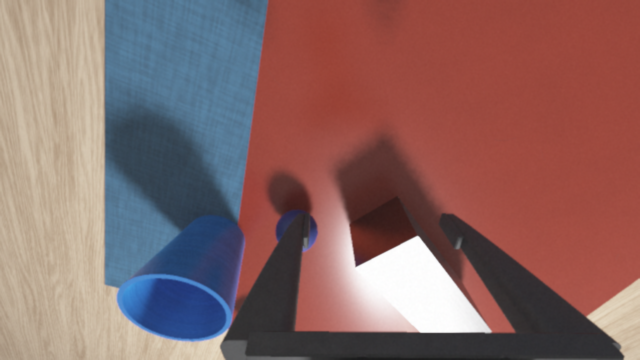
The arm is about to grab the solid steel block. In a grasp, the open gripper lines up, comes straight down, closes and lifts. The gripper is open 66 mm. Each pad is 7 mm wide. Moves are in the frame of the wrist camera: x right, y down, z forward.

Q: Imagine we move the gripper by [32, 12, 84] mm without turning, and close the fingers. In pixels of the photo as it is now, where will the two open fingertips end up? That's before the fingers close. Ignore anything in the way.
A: [351, 216] and [427, 217]

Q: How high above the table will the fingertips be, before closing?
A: 7 mm

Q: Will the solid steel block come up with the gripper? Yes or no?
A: No
